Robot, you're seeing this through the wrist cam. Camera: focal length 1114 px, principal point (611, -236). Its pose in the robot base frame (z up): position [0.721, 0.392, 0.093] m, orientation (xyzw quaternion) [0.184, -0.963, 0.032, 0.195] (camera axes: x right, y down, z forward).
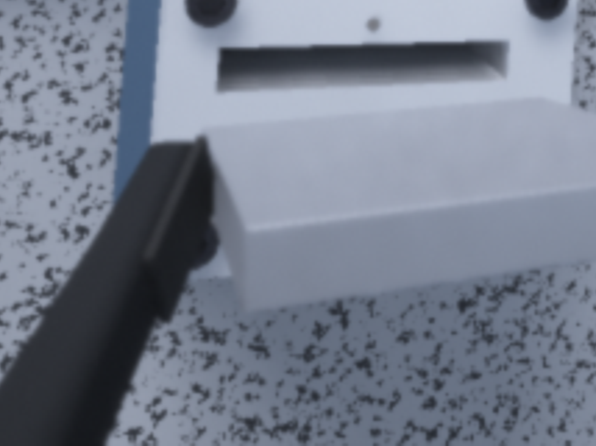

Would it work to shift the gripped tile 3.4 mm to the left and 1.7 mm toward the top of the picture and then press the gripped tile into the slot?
No. That move goes the wrong way. Tilt the gripped tile's tail end 10° toward the bottom of the picture, pivoting on its leading end. Twist it 2° clockwise, as seen from its tail end. Shift the gripped tile 3.4 mm to the right and 1.7 mm toward the top of the picture. Then guide it straight in.
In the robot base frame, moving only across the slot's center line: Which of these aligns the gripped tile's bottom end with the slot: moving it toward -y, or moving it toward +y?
-y
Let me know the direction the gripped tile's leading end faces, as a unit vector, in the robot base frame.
[-0.06, 0.17, -0.98]
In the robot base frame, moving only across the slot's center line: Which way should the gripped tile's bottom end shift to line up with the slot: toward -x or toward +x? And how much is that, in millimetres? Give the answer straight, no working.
2.6 mm -x
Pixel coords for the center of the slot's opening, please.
(370, 65)
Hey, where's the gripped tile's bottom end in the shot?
(381, 135)
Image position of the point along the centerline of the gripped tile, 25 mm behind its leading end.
(429, 167)
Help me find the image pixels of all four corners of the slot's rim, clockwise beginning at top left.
(219, 47), (509, 39), (507, 80), (215, 93)
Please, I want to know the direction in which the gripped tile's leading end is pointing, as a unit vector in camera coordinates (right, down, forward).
[-0.39, 0.17, 0.91]
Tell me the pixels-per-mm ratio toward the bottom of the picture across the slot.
6.8
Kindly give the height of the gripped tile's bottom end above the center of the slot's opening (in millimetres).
25.7
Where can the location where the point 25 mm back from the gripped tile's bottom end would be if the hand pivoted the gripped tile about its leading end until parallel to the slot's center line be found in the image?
(428, 211)
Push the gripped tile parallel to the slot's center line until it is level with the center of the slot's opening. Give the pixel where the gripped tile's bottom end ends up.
(346, 79)
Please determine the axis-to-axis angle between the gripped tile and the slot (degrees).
10
